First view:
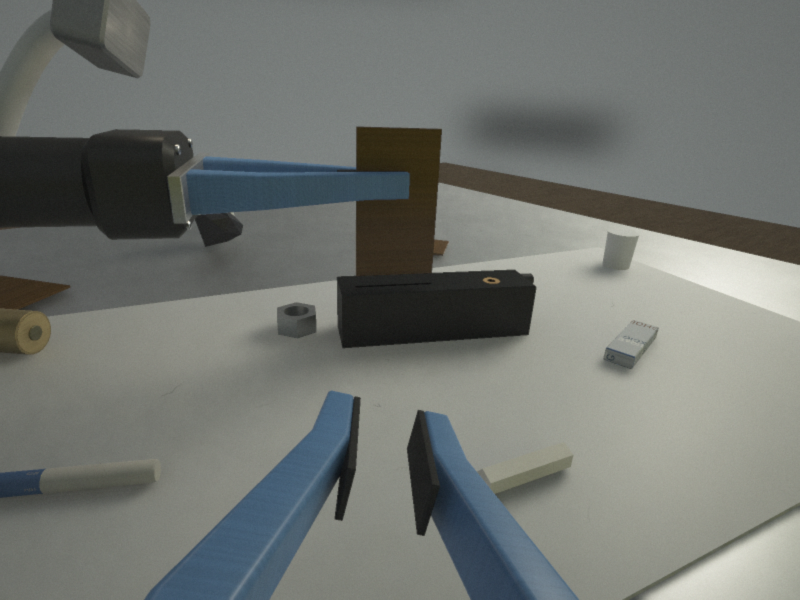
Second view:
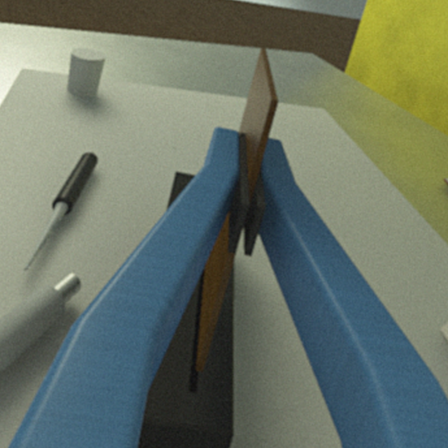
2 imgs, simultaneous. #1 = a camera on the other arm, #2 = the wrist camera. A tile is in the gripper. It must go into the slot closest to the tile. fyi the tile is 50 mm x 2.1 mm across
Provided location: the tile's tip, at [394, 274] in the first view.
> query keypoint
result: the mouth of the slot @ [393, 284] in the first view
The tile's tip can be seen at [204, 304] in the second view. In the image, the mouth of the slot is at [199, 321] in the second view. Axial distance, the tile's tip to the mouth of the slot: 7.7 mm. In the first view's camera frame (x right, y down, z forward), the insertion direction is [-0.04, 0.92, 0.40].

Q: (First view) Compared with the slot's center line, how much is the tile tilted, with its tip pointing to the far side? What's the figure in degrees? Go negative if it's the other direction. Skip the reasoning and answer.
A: 0
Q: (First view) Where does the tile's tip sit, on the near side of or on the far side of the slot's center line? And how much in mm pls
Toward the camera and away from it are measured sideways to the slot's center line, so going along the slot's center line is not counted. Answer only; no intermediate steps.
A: Near side, 0.3 mm
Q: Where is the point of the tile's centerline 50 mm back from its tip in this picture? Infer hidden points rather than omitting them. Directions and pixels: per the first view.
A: [397, 196]
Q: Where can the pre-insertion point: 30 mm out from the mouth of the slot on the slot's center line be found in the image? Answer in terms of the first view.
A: [395, 240]
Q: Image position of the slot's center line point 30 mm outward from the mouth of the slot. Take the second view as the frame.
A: [218, 251]
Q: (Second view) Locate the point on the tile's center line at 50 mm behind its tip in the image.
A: [238, 180]
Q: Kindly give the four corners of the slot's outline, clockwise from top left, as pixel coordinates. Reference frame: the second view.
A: [200, 269], [206, 270], [197, 392], [188, 391]
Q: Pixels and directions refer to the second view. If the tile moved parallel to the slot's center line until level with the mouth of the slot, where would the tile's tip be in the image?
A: [199, 322]
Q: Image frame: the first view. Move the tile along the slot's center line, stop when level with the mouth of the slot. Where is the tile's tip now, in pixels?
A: [393, 285]
